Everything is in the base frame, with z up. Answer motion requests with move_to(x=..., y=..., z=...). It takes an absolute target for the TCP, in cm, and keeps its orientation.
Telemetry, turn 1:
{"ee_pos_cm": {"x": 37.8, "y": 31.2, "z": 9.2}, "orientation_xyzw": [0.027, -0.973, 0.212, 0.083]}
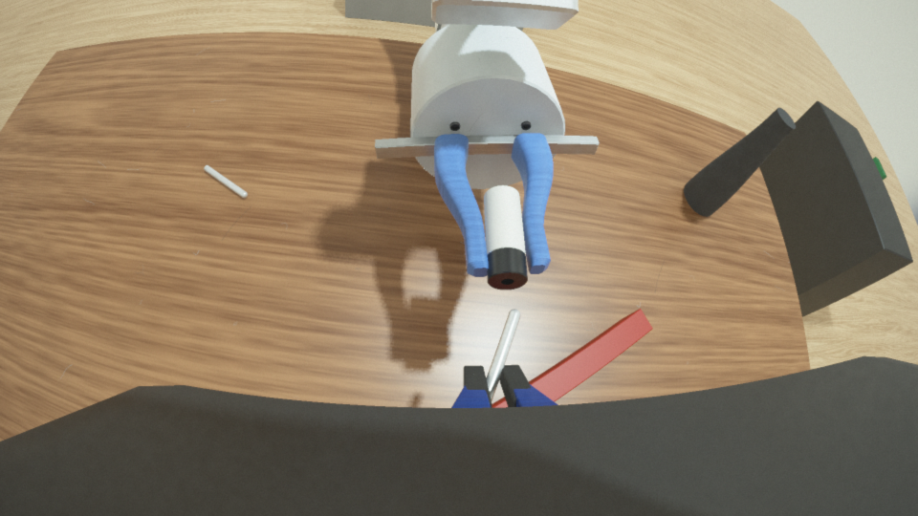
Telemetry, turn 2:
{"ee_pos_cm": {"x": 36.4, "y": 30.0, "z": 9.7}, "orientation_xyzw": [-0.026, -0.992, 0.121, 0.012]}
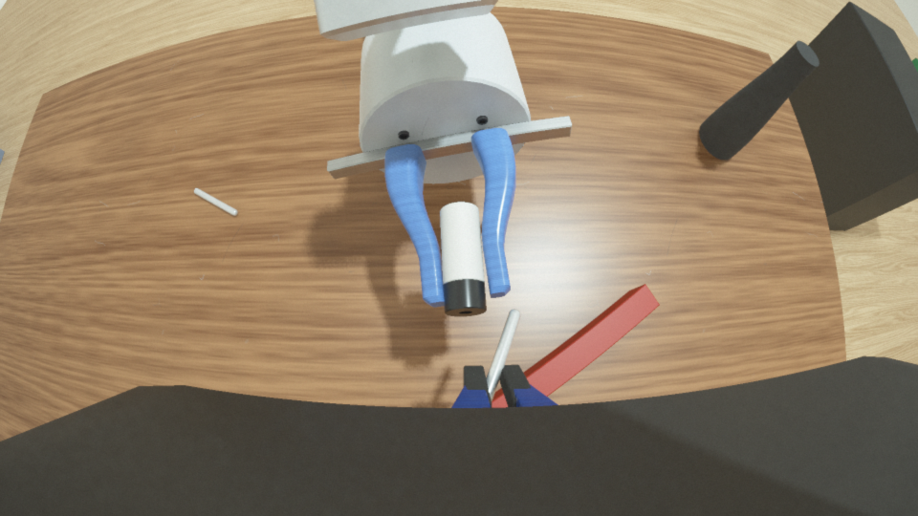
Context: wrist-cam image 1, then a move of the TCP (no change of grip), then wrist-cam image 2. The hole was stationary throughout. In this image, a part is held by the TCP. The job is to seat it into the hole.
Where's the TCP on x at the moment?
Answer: 36.4 cm

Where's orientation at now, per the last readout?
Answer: [-0.026, -0.992, 0.121, 0.012]

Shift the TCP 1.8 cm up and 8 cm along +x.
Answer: move_to(x=44.4, y=30.0, z=11.5)

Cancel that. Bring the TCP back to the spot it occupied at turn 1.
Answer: move_to(x=37.8, y=31.2, z=9.2)
